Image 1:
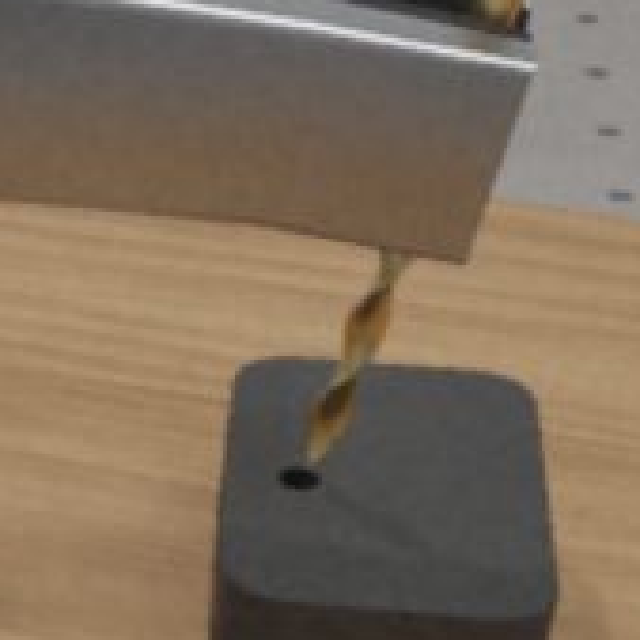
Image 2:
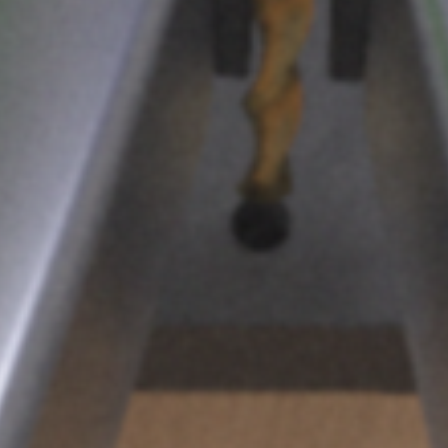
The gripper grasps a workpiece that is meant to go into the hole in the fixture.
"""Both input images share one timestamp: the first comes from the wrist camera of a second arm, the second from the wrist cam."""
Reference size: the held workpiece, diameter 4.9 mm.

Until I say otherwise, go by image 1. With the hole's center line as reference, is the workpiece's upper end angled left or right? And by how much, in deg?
right, 12°

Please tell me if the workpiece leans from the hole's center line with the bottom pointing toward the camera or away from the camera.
away

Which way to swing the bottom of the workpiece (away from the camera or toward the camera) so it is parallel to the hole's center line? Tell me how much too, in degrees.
toward, 2°
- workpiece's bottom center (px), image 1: [315, 452]
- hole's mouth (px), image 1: [299, 478]
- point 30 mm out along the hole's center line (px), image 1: [332, 245]
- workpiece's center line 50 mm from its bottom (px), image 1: [471, 62]
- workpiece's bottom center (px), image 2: [263, 190]
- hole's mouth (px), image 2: [261, 223]
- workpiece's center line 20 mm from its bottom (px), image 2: [277, 38]
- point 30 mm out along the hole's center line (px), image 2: [262, 66]
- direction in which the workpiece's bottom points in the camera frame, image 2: [-0.07, 0.70, 0.71]
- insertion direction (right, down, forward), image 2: [-0.03, 0.55, 0.84]
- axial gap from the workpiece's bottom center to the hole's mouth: 4 mm
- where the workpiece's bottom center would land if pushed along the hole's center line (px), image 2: [263, 207]
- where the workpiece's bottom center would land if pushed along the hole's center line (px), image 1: [311, 480]

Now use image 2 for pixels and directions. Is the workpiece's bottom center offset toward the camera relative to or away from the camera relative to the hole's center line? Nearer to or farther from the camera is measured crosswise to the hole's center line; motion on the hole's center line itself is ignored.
away

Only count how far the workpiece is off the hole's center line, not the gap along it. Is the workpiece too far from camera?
Yes

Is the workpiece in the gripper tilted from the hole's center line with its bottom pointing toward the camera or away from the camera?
toward

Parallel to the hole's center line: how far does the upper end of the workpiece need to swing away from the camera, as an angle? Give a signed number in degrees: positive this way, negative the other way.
-12
